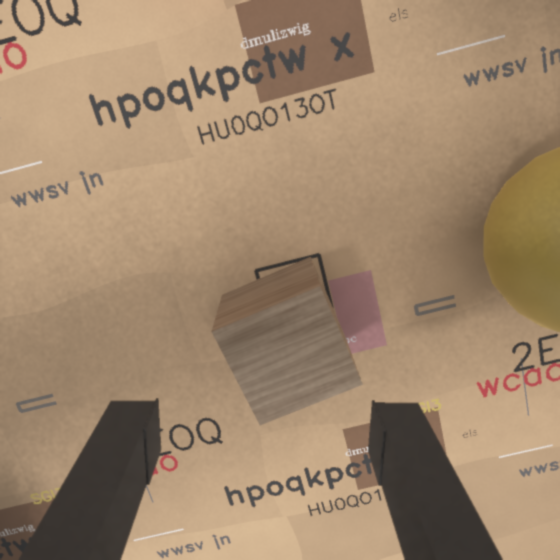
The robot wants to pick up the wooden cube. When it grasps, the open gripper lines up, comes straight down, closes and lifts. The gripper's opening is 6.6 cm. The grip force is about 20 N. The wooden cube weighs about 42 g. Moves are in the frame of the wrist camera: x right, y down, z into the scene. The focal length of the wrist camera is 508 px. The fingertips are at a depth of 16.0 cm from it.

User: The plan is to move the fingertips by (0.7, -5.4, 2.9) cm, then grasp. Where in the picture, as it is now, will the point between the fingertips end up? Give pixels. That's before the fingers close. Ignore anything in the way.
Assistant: (285, 258)

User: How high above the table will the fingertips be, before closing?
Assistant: 2.4 cm

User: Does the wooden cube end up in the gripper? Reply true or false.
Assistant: false
